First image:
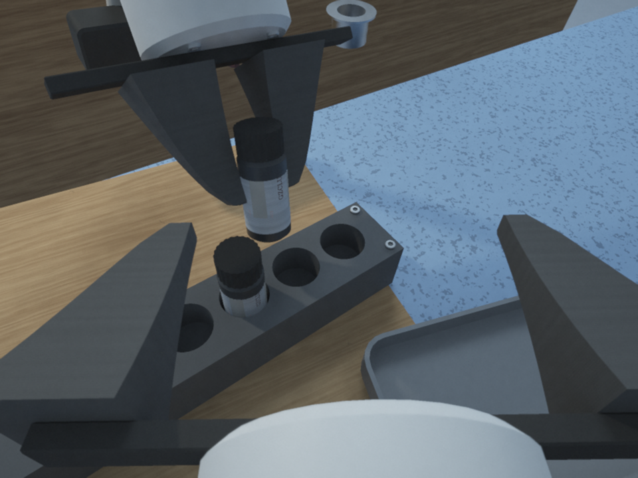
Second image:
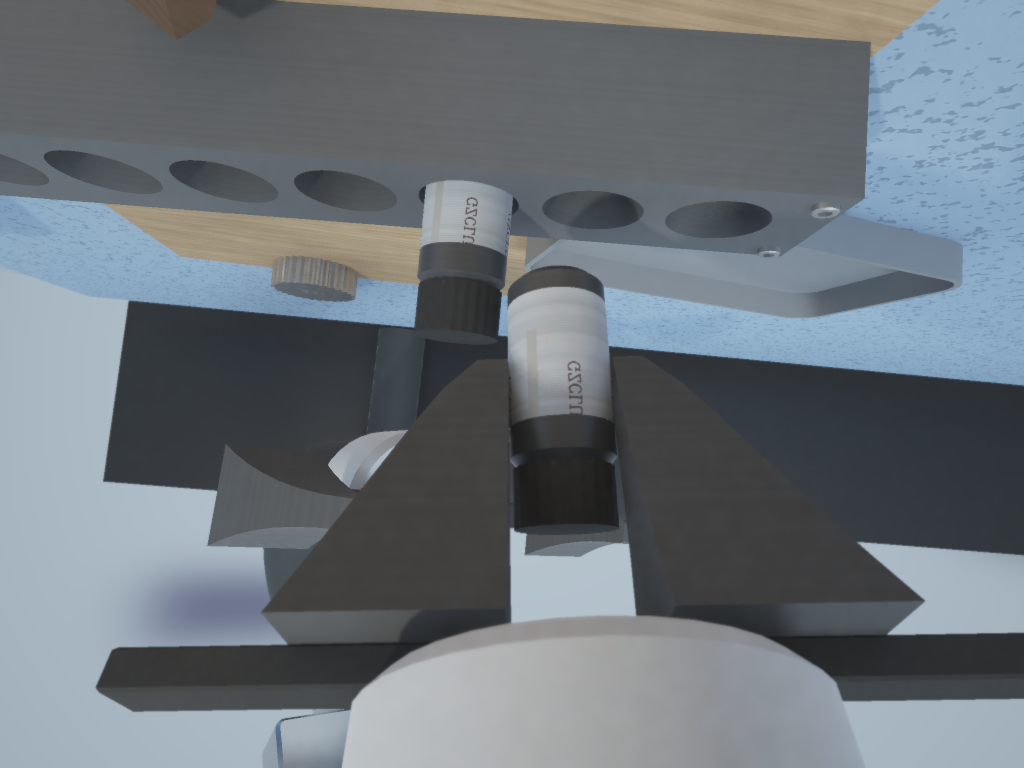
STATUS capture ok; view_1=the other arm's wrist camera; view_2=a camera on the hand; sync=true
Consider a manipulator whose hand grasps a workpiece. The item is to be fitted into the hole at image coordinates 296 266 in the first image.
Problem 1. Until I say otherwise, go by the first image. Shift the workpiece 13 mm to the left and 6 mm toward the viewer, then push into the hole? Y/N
No. That move goes the wrong way. Swing the workpiece's tail end 2° to the right and 16° toward the viewer, pivoting on its leading end. Move the workpiece 13 mm to the right and 6 mm toward the viewer. Then push it straight in.
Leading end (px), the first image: [269, 231]
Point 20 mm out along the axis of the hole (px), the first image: [296, 243]
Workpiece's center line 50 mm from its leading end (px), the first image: [258, 134]
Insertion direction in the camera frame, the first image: [-0.04, 0.62, 0.78]
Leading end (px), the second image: [555, 285]
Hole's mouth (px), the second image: [592, 211]
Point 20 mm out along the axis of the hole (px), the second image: [586, 290]
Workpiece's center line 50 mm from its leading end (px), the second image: [565, 509]
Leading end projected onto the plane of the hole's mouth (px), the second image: [562, 190]
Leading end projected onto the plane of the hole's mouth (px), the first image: [271, 258]
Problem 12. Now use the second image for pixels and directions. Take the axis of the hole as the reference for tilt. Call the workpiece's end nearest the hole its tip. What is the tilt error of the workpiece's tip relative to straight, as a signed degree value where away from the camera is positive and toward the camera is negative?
+15°
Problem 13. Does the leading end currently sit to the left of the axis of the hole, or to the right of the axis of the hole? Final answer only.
Left
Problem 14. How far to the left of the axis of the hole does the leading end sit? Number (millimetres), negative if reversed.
7
